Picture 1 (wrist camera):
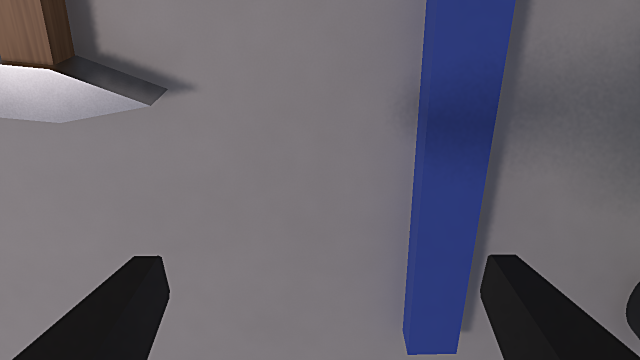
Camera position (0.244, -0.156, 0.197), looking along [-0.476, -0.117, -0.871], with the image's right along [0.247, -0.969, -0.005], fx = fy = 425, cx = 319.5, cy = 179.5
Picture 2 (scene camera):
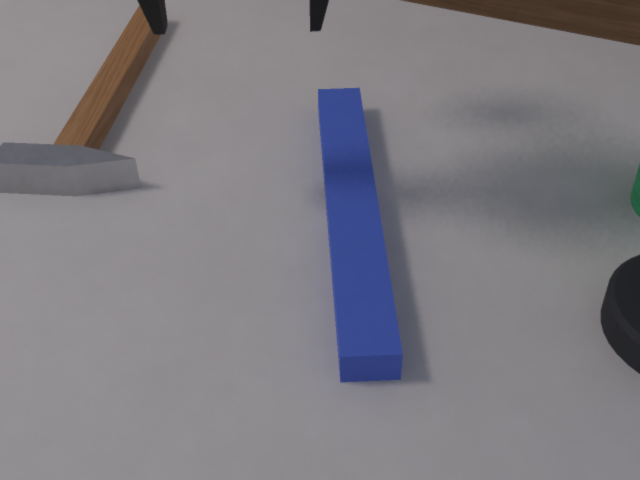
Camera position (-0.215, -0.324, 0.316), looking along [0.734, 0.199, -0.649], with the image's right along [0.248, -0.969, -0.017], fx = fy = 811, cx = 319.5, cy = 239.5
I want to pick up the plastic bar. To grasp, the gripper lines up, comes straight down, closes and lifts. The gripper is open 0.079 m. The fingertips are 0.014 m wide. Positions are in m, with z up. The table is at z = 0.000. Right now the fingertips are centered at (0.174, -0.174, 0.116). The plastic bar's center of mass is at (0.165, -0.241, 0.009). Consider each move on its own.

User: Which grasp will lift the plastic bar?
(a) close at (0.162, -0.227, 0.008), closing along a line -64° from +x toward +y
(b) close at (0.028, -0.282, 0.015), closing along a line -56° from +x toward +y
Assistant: (a)

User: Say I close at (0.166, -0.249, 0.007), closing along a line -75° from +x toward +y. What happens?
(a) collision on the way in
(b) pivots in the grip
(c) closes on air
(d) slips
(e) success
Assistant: e

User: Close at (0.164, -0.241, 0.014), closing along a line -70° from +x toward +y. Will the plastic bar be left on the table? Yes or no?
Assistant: No

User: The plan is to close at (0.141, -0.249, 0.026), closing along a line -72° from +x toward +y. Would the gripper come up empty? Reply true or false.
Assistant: true

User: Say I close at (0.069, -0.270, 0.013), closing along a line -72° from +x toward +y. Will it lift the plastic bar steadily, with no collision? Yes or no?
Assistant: Yes
